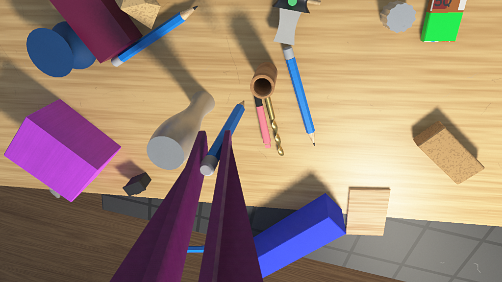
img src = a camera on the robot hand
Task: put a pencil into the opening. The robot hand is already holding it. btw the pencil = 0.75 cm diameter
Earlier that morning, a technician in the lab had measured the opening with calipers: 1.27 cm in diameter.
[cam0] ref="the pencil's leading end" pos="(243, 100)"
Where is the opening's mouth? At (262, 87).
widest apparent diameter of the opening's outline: 18 px
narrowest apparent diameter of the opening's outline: 17 px
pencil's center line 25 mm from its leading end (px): (236, 115)
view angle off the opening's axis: 19°
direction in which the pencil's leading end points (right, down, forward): [0.18, -0.48, 0.86]
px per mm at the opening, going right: 1.4
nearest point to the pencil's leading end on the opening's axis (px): (261, 89)
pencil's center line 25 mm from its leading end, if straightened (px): (237, 114)
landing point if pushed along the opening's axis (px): (244, 98)
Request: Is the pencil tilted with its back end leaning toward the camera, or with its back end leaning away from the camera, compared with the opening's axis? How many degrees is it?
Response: 1° away
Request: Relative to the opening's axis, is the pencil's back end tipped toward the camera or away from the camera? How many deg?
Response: 1° away
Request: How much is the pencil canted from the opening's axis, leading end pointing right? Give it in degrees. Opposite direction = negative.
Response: 2
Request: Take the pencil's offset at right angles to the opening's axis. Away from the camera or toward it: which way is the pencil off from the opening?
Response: away
